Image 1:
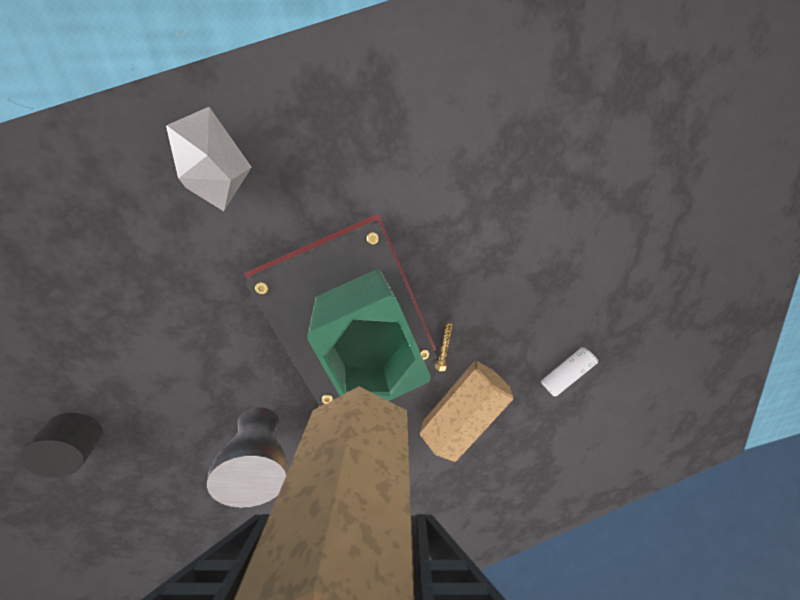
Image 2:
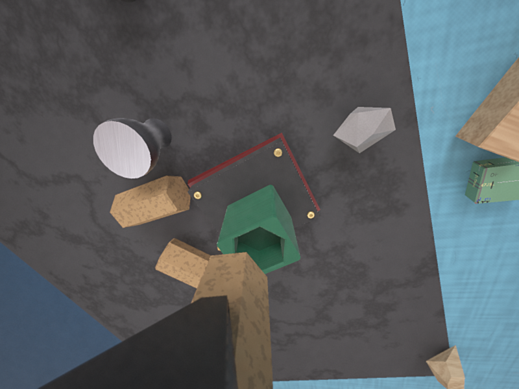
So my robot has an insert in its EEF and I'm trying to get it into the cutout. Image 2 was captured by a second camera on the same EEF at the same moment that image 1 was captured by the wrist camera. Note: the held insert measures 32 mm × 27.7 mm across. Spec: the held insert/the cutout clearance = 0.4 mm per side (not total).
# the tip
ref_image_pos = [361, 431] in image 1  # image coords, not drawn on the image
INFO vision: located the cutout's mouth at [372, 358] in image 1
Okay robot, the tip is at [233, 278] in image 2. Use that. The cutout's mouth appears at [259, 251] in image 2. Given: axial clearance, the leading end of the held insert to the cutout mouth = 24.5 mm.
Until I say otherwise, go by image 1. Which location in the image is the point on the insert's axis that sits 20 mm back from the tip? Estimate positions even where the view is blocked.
[352, 483]
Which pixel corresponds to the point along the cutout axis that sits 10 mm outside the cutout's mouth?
[375, 372]
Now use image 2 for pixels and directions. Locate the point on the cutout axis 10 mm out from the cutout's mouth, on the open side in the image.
[259, 264]
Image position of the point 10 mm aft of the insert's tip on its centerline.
[230, 293]
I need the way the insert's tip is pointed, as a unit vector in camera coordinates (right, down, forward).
[0.00, -0.28, 0.96]
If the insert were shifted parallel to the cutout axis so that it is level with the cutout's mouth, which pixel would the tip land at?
[238, 245]
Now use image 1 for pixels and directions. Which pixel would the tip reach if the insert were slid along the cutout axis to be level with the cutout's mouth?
[357, 387]
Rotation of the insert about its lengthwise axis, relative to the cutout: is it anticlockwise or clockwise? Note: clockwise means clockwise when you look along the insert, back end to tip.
Clockwise
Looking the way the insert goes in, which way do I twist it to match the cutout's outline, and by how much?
Counterclockwise, 23°
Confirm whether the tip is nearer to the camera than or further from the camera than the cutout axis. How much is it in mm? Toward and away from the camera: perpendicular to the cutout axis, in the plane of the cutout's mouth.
10.9 mm further
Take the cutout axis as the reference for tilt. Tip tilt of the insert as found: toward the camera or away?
As found, the tip is tilted 2° away from the camera.
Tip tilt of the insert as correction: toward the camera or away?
As correction, the tip should be tilted 2° toward the camera.
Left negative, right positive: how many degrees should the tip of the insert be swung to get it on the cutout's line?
-10°
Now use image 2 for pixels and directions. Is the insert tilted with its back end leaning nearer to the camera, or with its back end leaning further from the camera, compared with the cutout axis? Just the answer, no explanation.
Nearer
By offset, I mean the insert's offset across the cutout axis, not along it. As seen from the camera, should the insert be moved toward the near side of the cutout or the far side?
far
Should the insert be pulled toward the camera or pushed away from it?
pushed
